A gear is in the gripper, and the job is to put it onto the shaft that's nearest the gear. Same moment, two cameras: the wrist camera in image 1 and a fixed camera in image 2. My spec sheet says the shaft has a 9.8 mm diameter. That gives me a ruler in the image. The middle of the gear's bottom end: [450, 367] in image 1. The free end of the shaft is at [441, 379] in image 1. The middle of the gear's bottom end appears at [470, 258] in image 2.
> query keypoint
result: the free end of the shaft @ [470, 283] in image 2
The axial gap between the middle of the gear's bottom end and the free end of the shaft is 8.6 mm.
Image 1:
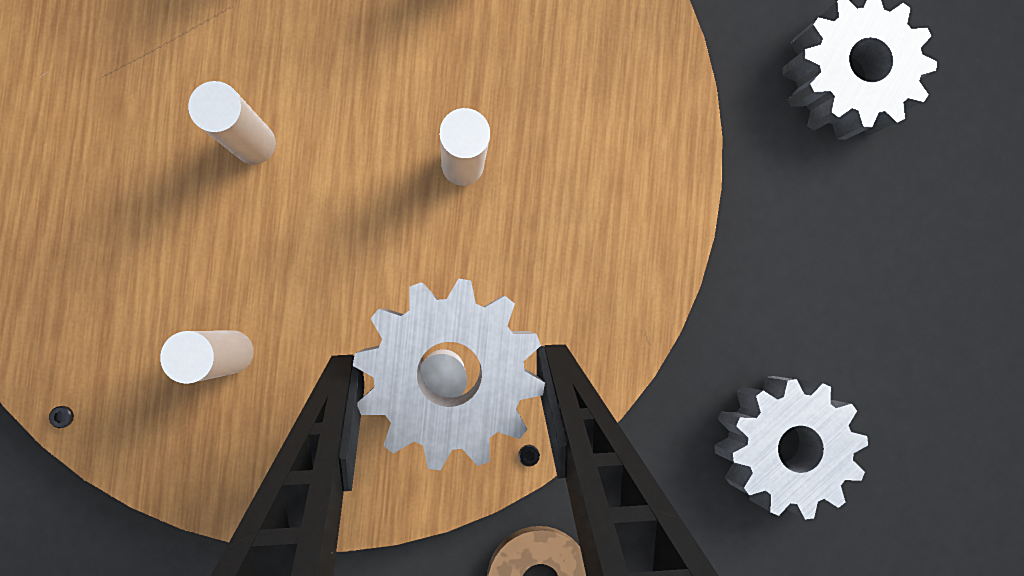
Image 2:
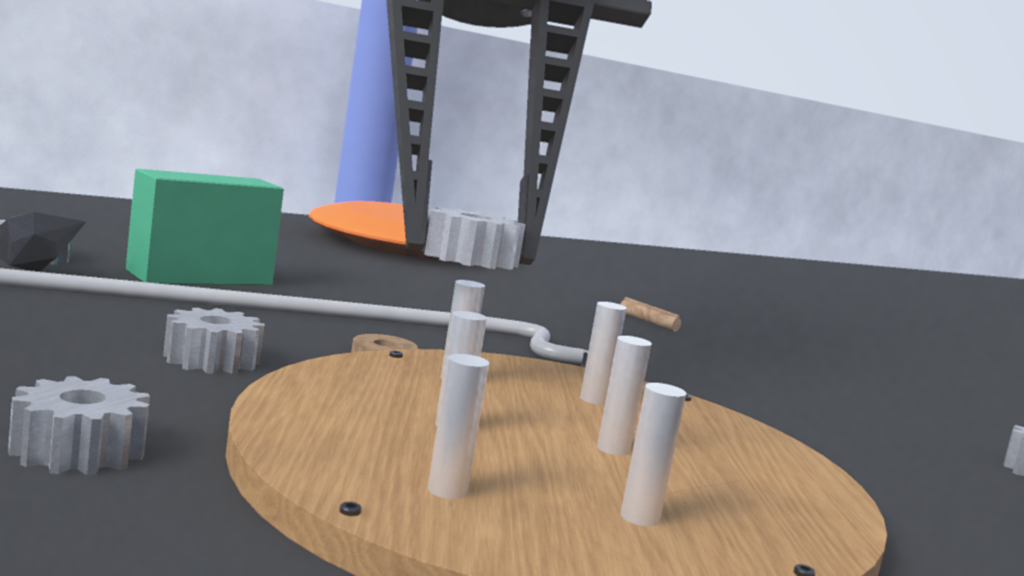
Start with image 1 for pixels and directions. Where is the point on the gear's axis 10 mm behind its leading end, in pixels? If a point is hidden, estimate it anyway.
[449, 372]
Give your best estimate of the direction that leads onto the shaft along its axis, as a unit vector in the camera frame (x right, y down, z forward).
[-0.07, 0.04, 1.00]
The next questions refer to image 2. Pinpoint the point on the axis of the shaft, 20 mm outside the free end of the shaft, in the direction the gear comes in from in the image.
[479, 224]
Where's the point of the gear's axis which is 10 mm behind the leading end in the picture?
[475, 228]
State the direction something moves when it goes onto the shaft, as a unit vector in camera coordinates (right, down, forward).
[-0.16, 0.97, 0.18]
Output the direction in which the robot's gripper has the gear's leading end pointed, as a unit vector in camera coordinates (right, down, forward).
[-0.17, 0.97, 0.16]
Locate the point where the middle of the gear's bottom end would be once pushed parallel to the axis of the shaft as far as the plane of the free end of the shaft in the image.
[465, 284]
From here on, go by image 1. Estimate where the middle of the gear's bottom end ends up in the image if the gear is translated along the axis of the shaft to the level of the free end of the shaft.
[450, 365]
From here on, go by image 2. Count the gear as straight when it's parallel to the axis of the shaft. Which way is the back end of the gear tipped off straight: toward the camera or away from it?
The back end is tipped away from the camera.
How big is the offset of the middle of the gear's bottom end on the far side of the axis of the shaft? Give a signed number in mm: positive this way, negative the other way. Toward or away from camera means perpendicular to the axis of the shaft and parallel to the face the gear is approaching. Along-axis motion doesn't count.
-2.8
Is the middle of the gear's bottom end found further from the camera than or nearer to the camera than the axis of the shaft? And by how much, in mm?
Nearer, 2.8 mm
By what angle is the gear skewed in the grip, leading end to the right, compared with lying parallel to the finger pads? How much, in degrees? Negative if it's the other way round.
-1
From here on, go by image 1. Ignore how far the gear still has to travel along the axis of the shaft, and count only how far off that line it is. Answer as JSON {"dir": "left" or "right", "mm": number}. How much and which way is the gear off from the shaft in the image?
{"dir": "right", "mm": 1.7}
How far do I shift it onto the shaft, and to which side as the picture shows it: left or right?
1.7 mm to the left
